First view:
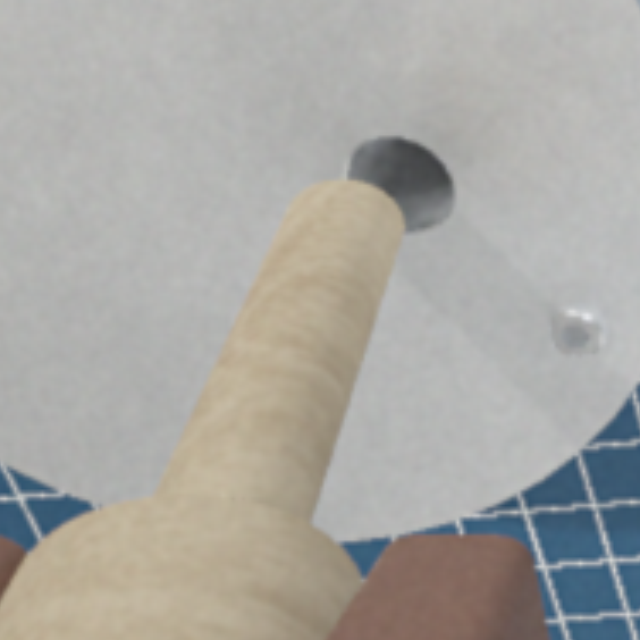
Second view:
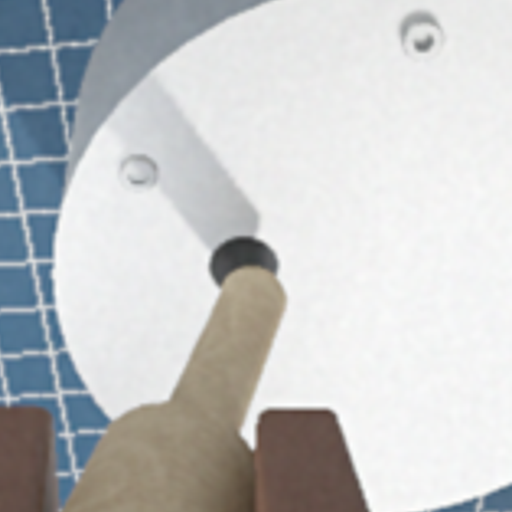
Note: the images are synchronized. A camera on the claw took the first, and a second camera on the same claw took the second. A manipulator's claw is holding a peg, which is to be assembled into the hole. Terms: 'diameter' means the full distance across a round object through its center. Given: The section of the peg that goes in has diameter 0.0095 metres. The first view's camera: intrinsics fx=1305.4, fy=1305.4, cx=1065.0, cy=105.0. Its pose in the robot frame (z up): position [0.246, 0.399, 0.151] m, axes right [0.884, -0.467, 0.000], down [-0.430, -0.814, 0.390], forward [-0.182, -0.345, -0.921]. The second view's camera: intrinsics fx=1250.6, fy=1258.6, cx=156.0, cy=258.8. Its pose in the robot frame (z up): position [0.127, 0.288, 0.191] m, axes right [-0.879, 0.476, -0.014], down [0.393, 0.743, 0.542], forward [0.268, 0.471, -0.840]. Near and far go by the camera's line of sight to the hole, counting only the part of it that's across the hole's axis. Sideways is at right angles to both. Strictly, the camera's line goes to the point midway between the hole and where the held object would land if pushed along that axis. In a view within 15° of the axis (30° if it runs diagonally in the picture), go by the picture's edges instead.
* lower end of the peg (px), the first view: (345, 224)
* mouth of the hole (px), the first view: (399, 186)
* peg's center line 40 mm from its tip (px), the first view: (207, 577)
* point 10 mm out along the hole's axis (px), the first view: (345, 237)
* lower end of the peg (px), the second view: (254, 298)
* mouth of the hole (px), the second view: (243, 266)
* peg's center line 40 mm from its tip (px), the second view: (184, 463)
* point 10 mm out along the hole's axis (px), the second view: (247, 307)
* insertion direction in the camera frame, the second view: [0.01, -0.54, 0.84]
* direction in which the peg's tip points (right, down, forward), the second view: [0.26, -0.43, 0.87]
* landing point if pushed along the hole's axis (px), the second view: (251, 267)
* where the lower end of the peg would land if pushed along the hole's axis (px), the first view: (387, 185)
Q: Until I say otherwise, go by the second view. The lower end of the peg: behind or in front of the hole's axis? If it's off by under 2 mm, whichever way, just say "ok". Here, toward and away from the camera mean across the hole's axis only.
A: ok
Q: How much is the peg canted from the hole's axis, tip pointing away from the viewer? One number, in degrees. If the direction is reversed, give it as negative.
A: 8
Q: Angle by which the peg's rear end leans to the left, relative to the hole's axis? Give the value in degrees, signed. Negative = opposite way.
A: 14
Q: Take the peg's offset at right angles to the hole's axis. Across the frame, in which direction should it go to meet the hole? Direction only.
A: left
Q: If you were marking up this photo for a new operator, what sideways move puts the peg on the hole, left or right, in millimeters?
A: Left, 1 mm
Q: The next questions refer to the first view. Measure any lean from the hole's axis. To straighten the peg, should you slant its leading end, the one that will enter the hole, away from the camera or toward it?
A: toward
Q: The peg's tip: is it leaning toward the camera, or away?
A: away
